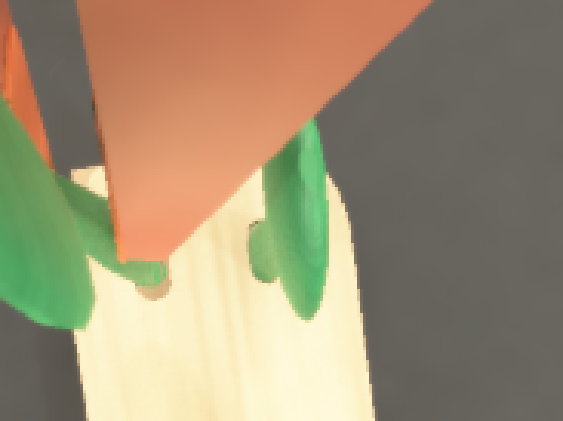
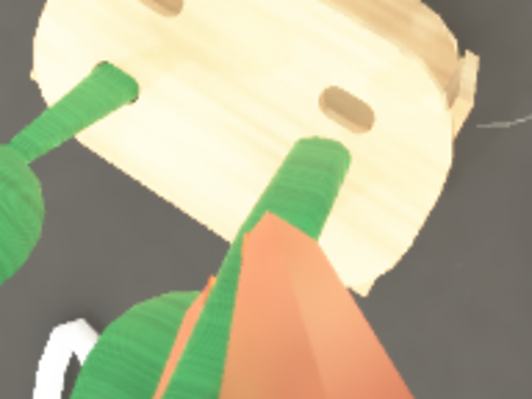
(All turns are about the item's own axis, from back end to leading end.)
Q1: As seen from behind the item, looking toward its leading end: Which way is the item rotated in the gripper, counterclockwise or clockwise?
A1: counterclockwise
